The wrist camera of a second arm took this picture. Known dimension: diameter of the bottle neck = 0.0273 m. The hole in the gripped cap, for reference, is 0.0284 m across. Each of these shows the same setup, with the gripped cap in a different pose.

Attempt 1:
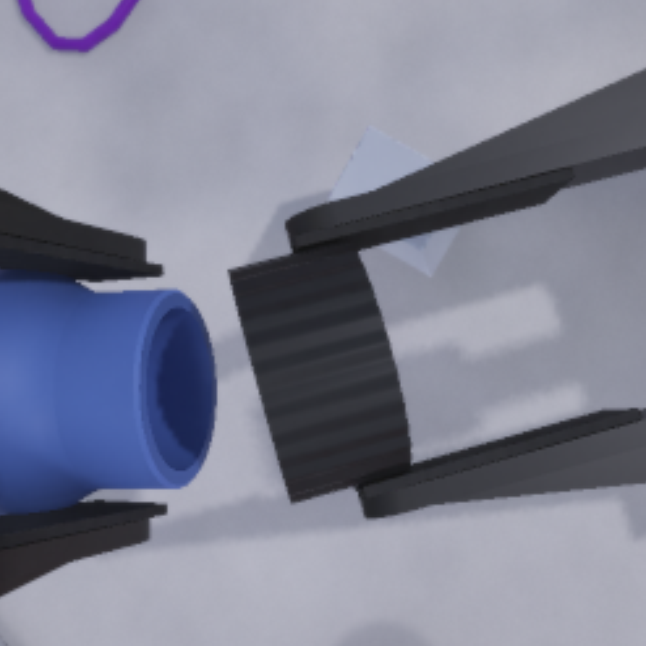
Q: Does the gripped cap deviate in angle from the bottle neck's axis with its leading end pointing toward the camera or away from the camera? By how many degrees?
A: Toward, 17°
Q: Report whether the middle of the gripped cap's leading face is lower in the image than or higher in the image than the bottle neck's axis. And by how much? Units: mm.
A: 0 mm
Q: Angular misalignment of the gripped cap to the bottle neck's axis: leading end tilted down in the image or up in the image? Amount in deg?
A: Down, 14°
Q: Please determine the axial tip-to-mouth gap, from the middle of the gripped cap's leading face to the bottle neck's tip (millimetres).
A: 11 mm

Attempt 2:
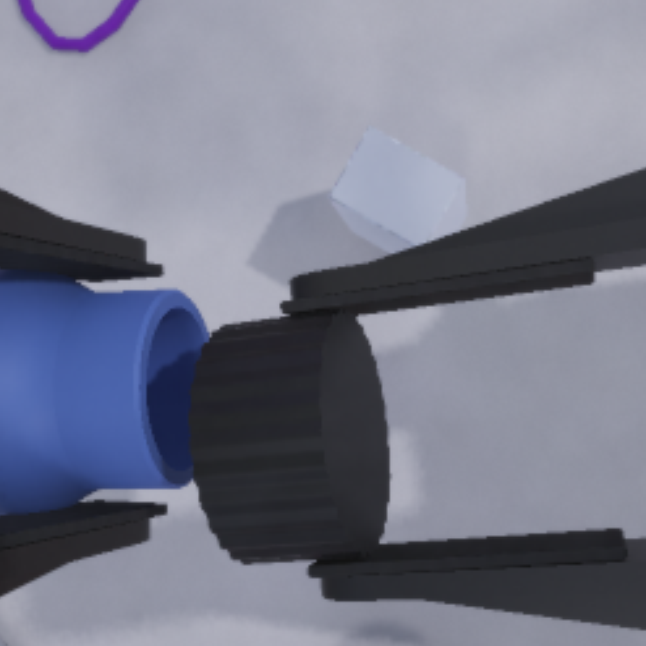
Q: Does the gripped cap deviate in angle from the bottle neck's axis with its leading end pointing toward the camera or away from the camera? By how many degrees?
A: Away, 4°
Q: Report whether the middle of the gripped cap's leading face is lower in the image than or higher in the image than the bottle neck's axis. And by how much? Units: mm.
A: Lower, 7 mm
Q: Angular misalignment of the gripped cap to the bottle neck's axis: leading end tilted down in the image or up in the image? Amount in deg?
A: Down, 5°
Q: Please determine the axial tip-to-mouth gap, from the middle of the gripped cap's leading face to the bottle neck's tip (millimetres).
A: 8 mm

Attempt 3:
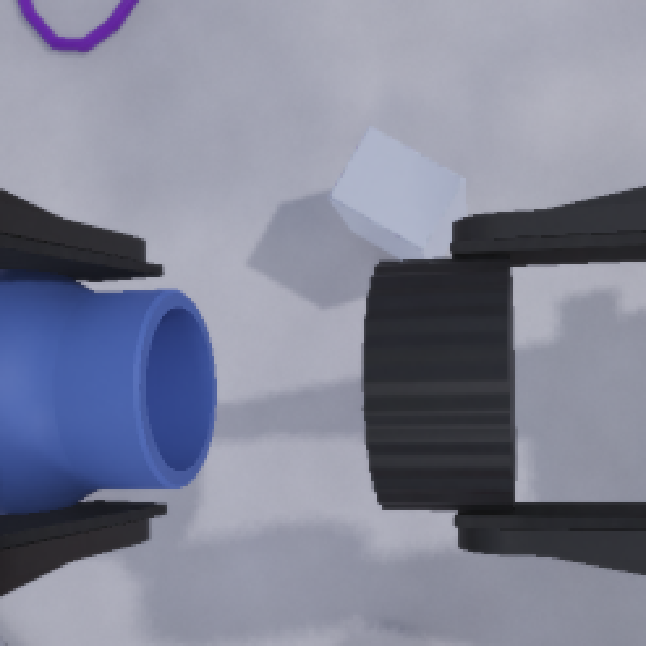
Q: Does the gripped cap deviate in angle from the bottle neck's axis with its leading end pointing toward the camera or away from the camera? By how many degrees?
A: 0°
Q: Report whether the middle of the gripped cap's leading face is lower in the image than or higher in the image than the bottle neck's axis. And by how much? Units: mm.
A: 0 mm
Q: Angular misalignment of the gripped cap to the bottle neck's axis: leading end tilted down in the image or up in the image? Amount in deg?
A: 0°
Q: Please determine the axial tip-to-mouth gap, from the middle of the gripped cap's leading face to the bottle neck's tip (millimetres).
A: 28 mm

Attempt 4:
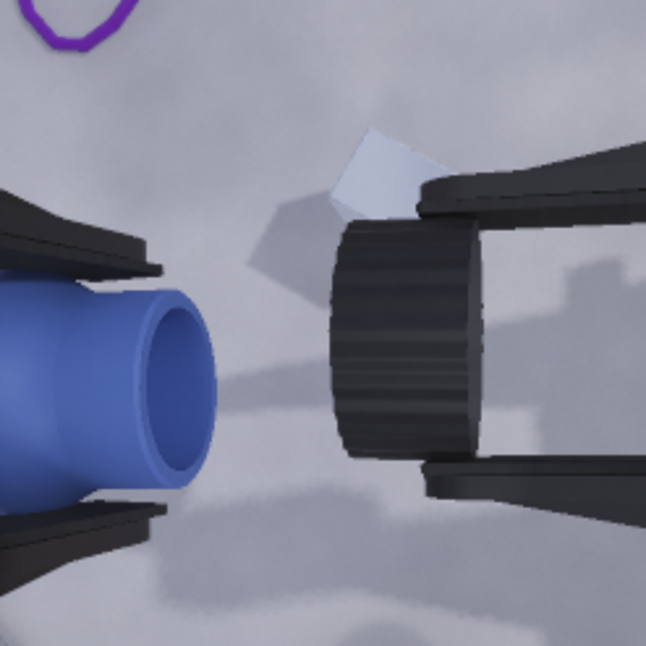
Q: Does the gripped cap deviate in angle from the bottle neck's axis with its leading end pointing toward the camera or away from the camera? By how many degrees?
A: 0°
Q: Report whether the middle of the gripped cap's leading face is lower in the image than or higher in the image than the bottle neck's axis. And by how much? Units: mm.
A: Higher, 6 mm
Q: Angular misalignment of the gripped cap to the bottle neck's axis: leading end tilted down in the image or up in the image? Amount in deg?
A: Up, 2°
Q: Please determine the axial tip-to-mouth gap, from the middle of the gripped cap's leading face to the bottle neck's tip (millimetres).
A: 23 mm

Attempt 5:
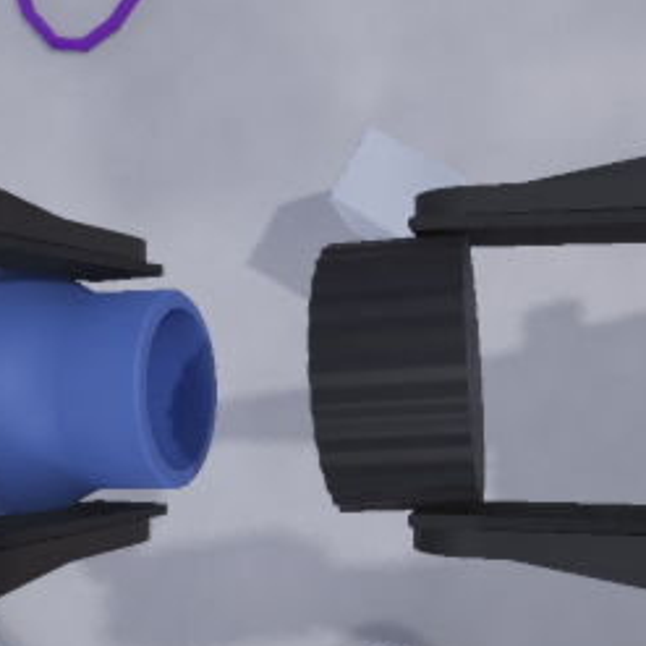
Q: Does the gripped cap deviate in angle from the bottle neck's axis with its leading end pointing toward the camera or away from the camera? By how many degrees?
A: Toward, 1°
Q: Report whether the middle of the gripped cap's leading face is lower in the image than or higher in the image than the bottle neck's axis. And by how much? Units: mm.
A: Higher, 1 mm
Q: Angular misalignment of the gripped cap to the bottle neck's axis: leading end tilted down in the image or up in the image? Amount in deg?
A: Down, 2°
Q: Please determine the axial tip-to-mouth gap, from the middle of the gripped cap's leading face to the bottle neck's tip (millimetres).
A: 24 mm

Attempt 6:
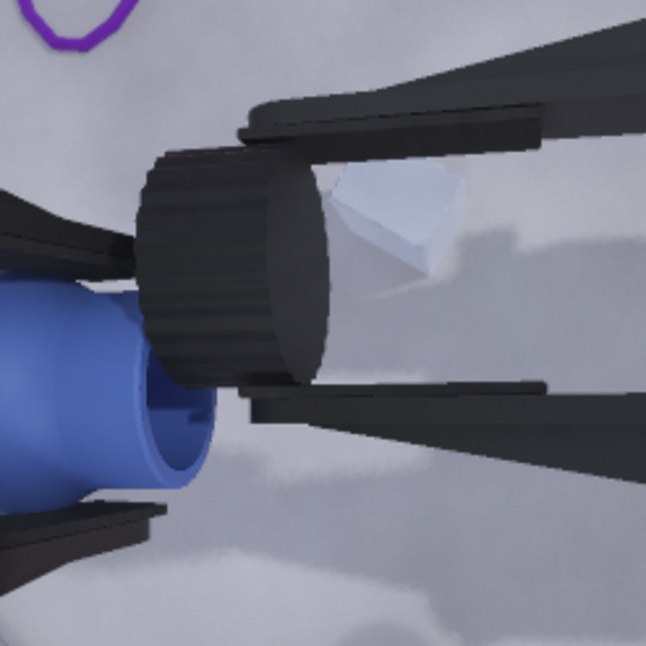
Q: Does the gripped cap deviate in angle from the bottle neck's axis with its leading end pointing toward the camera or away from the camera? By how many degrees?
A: 0°
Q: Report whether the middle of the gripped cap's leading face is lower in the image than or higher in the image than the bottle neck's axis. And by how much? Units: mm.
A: Higher, 16 mm
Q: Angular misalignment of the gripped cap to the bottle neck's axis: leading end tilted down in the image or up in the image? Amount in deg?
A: 0°
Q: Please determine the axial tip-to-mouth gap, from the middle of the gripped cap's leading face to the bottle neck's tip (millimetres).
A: 1 mm

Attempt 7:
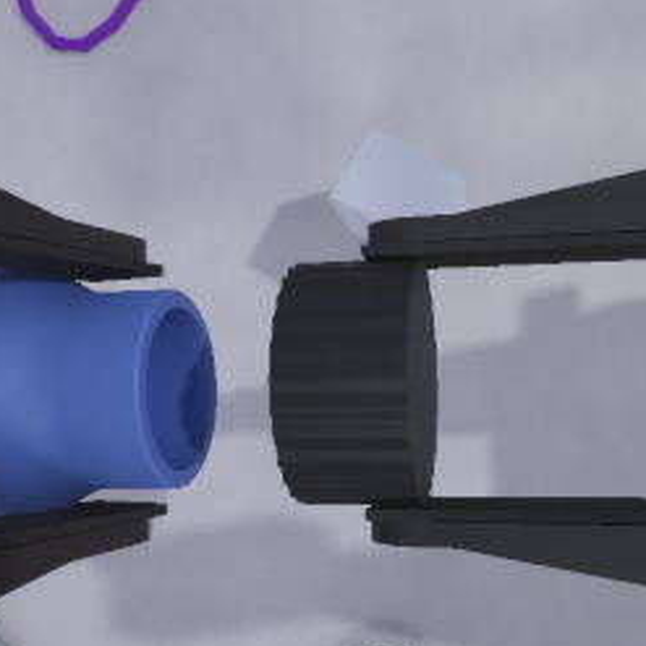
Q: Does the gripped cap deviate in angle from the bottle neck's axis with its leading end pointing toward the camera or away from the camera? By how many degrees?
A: 0°
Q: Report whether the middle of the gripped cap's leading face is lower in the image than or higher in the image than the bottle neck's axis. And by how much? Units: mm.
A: 0 mm
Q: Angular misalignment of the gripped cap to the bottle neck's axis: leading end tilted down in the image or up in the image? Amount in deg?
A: 0°
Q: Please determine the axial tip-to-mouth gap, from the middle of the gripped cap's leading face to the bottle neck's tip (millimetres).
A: 17 mm

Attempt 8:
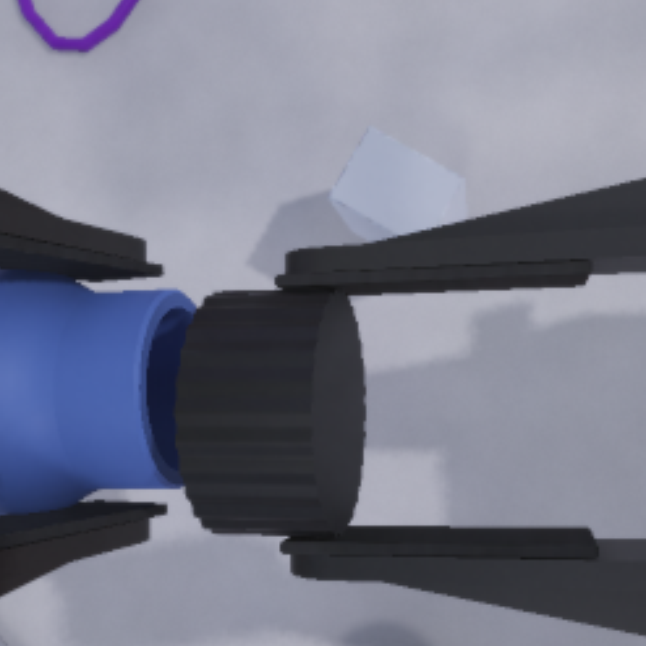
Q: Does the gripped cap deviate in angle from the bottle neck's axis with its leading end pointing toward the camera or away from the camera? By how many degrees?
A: 0°
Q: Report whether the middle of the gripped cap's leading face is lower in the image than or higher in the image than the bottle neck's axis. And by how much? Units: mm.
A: Lower, 3 mm
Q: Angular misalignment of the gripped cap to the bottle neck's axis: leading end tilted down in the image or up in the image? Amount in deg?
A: Up, 1°
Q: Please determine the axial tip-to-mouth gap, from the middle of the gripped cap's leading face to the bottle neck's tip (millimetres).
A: 6 mm
